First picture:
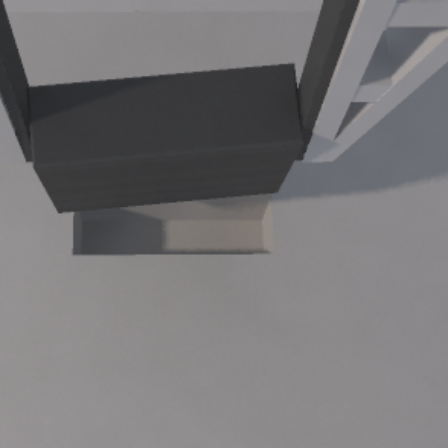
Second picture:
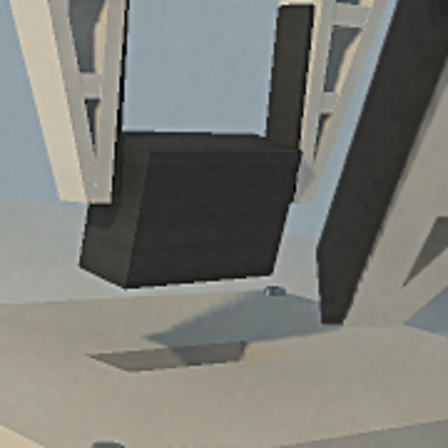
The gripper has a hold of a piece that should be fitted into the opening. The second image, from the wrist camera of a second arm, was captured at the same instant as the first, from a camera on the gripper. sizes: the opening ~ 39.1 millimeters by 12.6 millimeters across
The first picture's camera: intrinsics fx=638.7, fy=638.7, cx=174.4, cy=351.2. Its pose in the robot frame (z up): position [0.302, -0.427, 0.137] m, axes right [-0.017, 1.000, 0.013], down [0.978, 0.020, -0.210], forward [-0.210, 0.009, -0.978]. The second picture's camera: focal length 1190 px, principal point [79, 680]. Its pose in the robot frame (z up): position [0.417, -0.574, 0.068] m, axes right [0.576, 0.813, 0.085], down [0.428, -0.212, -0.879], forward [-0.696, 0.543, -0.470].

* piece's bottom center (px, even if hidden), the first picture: [165, 170]
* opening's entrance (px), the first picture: [173, 224]
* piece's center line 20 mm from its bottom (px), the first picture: [165, 120]
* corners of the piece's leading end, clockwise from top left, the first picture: [55, 150], [267, 130], [274, 191], [60, 211]
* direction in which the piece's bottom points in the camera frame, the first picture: [-0.02, 0.08, 1.00]
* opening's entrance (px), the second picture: [190, 355]
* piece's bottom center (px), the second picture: [178, 272]
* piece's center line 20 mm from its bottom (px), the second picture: [203, 153]
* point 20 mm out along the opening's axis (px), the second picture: [204, 240]
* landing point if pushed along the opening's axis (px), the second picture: [169, 351]
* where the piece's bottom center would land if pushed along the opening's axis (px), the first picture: [165, 205]
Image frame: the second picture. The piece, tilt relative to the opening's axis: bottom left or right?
left
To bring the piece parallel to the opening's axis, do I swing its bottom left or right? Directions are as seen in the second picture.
right
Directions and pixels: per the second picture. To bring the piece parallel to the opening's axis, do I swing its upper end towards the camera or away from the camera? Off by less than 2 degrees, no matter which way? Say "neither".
away
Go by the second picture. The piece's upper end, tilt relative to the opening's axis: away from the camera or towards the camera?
towards
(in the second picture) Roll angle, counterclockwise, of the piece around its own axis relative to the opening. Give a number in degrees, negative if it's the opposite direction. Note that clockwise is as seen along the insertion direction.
5.2
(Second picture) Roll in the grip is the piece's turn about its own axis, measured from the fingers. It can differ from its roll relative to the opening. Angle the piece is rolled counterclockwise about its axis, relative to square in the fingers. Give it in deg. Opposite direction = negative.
5.2
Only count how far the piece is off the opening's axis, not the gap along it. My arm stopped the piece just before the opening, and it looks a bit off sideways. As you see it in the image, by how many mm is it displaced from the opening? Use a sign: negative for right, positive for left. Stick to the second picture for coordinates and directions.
+4 mm
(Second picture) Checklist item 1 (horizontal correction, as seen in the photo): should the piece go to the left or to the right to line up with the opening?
Right
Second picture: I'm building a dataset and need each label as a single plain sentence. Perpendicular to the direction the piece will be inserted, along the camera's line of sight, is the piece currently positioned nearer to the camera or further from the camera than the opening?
It is positioned further from the camera.
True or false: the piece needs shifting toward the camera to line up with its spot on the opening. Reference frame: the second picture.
True
